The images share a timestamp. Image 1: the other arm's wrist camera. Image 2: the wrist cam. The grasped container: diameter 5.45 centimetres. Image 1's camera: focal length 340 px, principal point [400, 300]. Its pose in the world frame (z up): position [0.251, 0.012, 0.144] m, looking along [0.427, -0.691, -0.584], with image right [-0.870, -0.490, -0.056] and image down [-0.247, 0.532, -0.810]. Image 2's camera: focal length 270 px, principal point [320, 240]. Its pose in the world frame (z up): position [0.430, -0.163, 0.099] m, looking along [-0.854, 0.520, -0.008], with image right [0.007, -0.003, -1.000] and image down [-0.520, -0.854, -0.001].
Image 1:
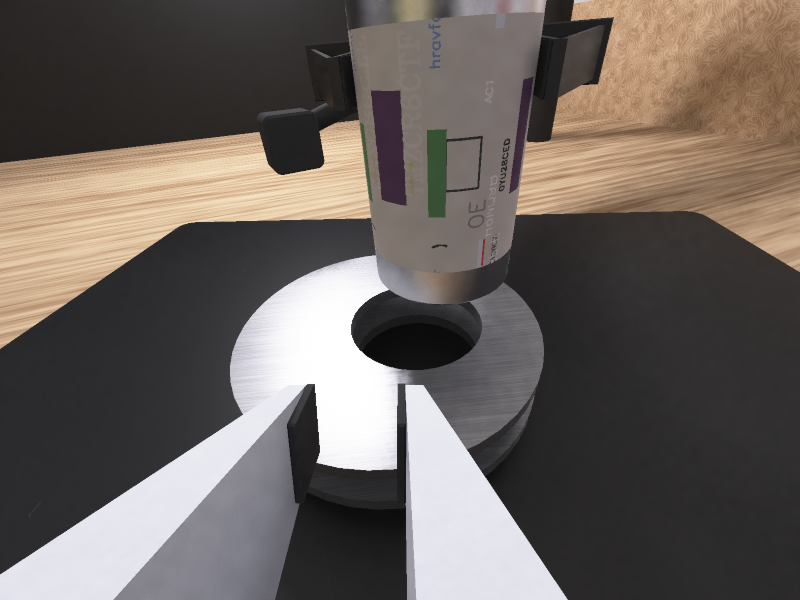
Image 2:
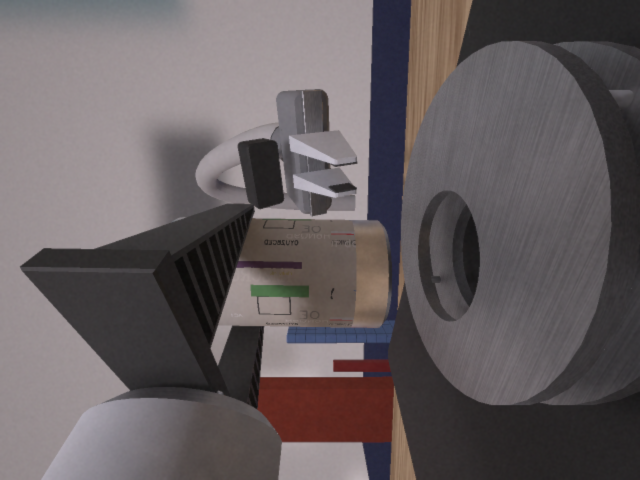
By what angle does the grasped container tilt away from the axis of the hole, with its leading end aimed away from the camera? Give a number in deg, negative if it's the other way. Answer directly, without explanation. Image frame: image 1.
+1
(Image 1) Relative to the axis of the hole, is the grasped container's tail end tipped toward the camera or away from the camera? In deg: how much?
1 deg toward
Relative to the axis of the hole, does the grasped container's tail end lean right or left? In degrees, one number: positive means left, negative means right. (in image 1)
+1
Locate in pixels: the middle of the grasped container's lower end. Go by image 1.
[441, 269]
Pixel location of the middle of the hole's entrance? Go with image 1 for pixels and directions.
[415, 321]
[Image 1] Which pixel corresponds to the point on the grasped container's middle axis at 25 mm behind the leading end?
[441, 214]
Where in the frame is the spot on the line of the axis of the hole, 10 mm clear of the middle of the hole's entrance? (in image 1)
[414, 304]
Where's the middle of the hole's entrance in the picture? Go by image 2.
[441, 255]
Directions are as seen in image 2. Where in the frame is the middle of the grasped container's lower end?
[379, 272]
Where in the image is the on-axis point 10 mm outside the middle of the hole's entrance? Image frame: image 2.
[421, 255]
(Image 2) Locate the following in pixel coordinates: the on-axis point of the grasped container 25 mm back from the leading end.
[331, 272]
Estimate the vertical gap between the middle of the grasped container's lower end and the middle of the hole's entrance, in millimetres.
29.3
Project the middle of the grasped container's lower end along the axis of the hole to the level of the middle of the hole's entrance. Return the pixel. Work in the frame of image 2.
[435, 272]
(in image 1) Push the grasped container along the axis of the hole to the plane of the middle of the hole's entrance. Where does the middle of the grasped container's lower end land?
[440, 322]
